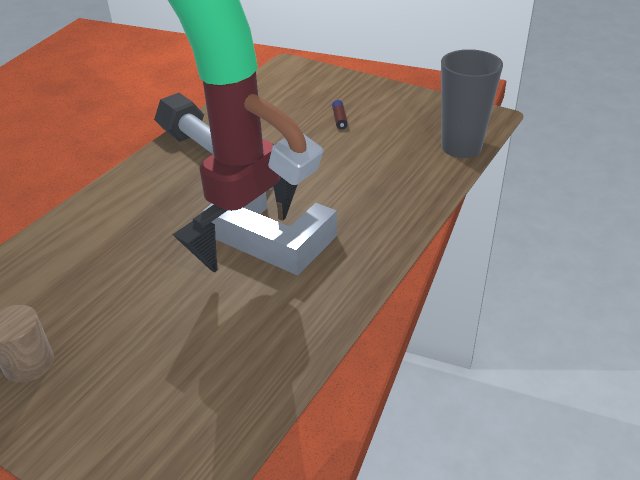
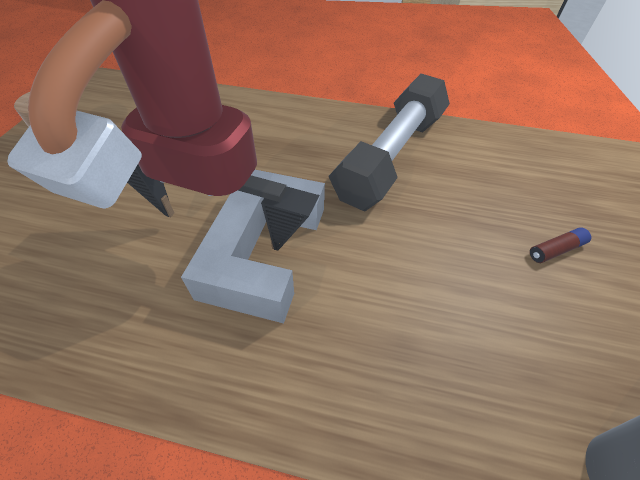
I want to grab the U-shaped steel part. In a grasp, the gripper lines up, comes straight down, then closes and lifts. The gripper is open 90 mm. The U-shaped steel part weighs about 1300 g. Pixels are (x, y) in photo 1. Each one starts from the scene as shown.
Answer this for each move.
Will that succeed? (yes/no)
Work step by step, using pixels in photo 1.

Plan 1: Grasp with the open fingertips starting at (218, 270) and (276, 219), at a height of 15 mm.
Way in: clear.
The fingers overlap it by 17 mm from their tips.
Width at the pads: 24 mm
Once gripped, the pads press on it head-on.
Weight: about 1300 g
Center of mass: (266, 227), 16 mm horizontally from the middle of where it's gripped
The pads can hold that.
Answer: yes

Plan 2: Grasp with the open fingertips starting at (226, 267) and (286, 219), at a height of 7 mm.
Way in: clear.
The fingers overlap it by 25 mm from their tips.
Width at the pads: 24 mm
Once gripped, the pads press on it head-on.
Weight: about 1300 g
Center of mass: (266, 227), 15 mm horizontally from the middle of where it's gripped
The pads can hold that.
Answer: yes
